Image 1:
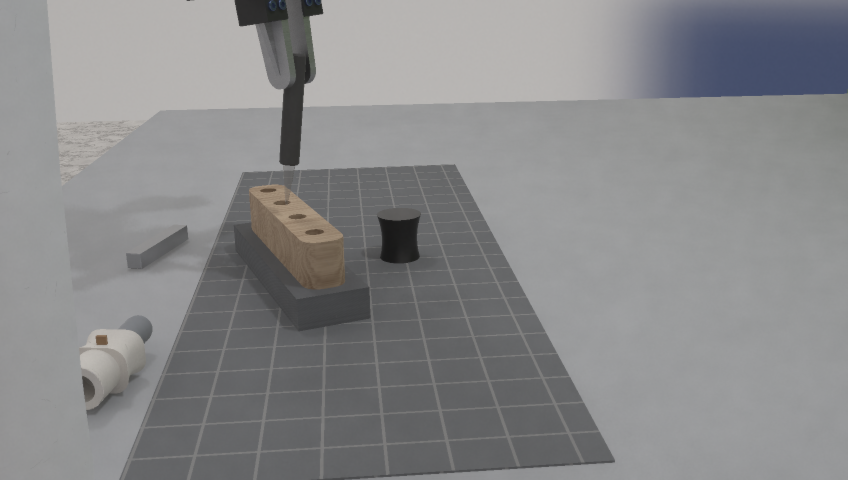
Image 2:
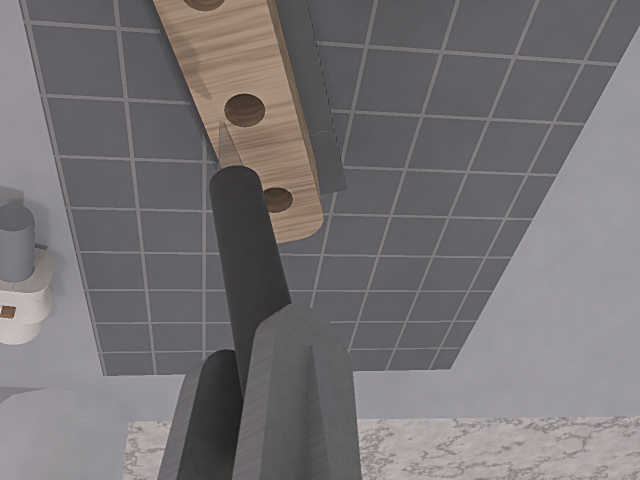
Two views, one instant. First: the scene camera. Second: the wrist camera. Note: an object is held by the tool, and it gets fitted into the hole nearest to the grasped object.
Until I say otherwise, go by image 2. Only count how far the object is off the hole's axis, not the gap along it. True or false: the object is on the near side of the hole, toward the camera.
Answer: True

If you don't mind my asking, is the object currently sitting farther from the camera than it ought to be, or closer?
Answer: closer

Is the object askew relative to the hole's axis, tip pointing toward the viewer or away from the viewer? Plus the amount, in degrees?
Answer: 3 degrees away

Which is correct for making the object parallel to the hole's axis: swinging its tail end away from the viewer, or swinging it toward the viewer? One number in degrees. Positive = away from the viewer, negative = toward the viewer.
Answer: 3

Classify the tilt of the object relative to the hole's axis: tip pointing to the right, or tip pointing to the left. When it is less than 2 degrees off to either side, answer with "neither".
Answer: left
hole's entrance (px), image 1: (297, 216)
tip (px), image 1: (286, 204)
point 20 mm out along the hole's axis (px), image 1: (295, 184)
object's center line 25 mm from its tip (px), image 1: (289, 163)
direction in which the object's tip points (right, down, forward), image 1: [-0.09, 0.97, 0.23]
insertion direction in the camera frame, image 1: [0.02, 0.95, 0.31]
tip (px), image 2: (222, 123)
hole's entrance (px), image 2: (244, 110)
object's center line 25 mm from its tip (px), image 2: (234, 184)
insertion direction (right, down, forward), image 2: [-0.10, -0.74, 0.67]
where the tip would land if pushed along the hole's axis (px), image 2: (222, 106)
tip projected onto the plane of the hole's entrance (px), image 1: (287, 216)

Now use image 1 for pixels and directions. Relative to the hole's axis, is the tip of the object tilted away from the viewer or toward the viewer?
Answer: toward

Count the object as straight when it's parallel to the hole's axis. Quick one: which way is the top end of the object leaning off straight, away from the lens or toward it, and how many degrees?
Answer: Away from the lens, 3°
